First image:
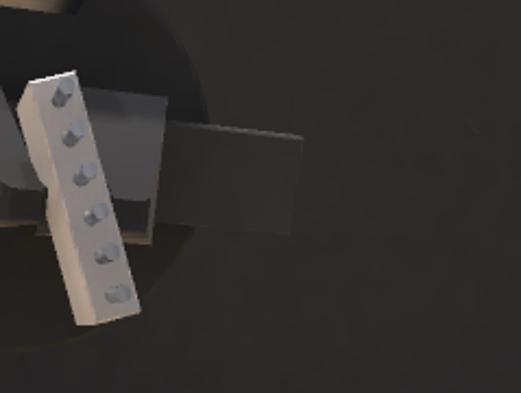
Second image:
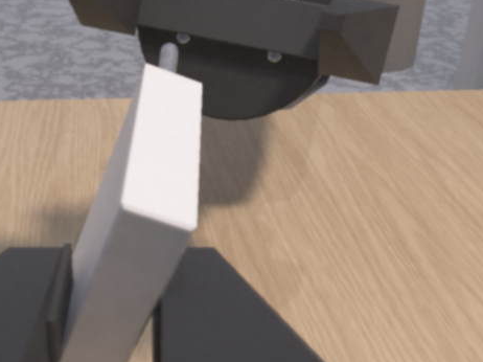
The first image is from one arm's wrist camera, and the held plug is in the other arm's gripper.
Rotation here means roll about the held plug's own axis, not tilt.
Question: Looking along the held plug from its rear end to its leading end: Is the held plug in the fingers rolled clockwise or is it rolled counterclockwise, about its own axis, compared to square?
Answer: clockwise
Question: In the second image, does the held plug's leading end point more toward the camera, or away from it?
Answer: away
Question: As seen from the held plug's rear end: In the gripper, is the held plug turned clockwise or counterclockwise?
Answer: clockwise
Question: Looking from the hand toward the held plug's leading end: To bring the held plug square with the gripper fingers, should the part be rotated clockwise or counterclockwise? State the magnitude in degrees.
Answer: 19.6° counterclockwise
